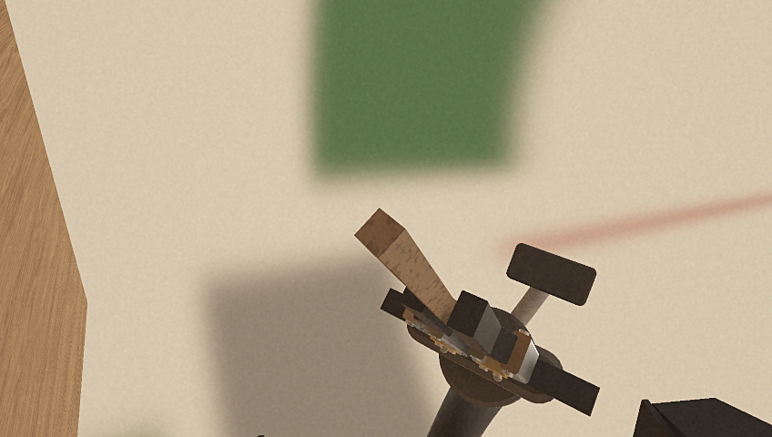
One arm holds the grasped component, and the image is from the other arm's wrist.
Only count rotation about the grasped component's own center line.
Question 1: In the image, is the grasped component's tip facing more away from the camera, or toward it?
Toward
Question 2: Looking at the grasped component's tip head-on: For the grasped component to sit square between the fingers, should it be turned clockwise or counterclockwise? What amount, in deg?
Counterclockwise, 16°
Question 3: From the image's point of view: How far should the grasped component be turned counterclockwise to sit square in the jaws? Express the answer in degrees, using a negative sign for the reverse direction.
16
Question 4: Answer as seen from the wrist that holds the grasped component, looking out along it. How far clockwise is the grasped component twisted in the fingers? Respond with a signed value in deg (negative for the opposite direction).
-16
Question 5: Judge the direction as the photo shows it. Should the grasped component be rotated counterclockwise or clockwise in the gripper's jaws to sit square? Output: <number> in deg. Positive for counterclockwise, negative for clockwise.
16
